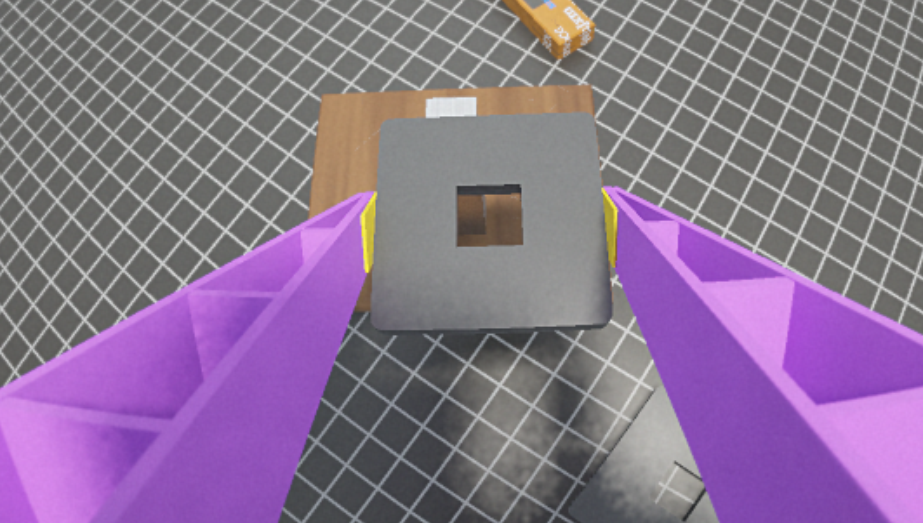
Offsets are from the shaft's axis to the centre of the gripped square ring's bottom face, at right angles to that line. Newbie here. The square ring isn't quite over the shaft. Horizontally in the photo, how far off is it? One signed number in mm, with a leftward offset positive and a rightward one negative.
-5.0 mm
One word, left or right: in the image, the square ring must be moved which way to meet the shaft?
left
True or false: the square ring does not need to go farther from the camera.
False
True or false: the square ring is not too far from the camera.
True
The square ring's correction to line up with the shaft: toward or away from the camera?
Away
